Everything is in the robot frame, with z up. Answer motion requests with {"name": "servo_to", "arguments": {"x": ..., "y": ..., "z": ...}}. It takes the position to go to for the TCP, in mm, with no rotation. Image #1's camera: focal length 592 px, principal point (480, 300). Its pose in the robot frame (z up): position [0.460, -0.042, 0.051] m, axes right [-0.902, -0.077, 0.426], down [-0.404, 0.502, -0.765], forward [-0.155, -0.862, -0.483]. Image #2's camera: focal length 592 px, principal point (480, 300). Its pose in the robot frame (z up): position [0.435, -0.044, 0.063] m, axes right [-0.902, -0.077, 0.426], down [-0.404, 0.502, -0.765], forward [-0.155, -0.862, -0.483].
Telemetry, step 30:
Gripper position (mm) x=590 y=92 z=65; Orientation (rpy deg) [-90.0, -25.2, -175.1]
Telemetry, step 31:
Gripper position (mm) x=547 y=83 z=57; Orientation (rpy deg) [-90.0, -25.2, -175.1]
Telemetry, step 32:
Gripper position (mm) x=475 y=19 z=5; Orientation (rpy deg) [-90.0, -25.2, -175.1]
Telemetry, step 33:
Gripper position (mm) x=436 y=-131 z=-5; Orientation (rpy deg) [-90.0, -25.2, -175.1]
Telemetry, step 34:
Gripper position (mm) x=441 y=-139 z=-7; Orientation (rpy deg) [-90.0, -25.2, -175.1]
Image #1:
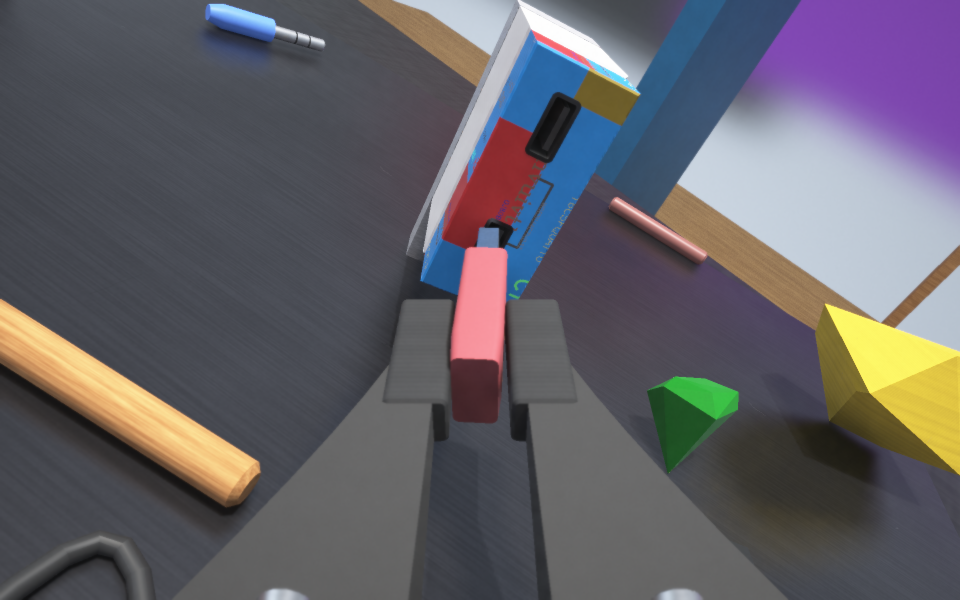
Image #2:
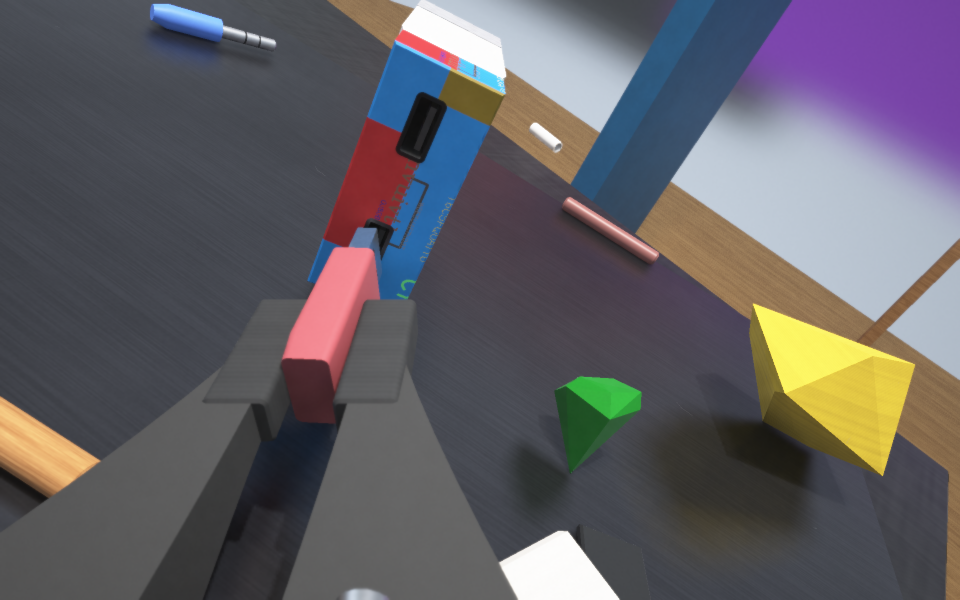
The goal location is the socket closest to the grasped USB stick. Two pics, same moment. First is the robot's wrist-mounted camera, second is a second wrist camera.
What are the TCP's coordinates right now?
x=441 y=-139 z=-7
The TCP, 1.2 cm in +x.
{"name": "servo_to", "arguments": {"x": 453, "y": -139, "z": -7}}
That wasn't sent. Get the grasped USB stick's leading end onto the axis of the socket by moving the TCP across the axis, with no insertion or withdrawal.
{"name": "servo_to", "arguments": {"x": 441, "y": -139, "z": -7}}
